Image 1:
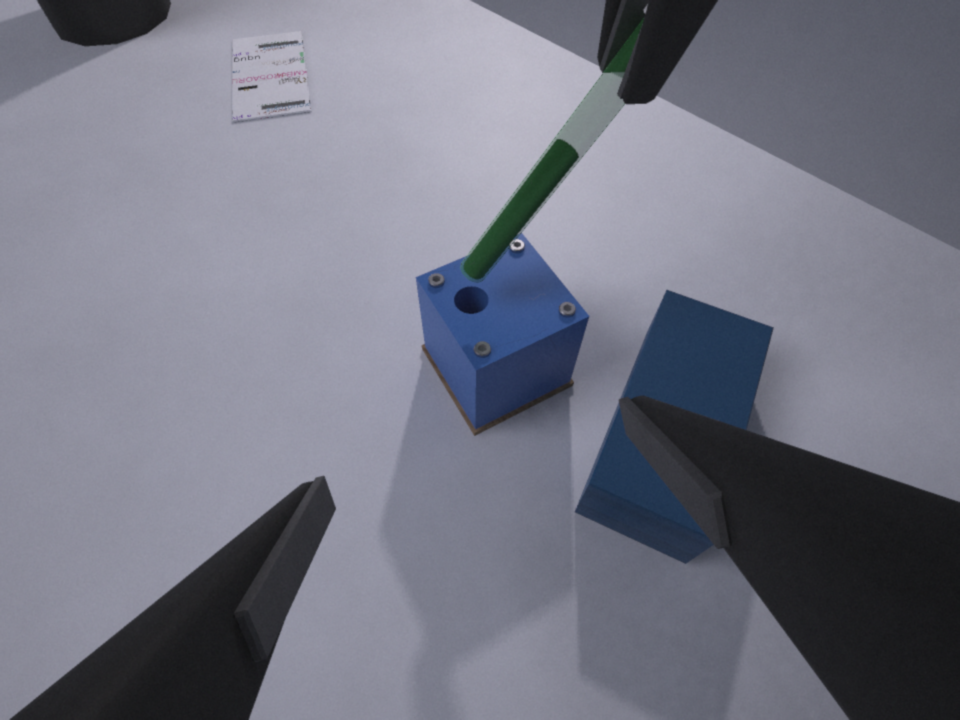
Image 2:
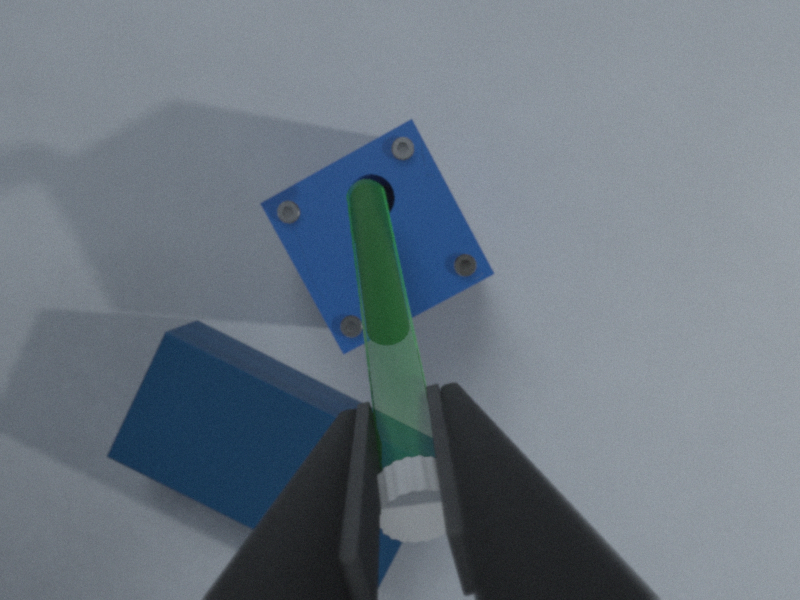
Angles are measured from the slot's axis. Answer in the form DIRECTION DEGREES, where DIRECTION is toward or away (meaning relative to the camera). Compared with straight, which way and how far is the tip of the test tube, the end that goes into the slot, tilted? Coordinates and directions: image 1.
toward 10
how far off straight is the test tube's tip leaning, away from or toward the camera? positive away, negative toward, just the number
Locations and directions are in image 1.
-10°
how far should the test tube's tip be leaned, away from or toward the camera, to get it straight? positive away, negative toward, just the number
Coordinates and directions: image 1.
+10°
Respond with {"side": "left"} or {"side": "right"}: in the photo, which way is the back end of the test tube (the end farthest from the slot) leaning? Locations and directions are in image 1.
{"side": "right"}
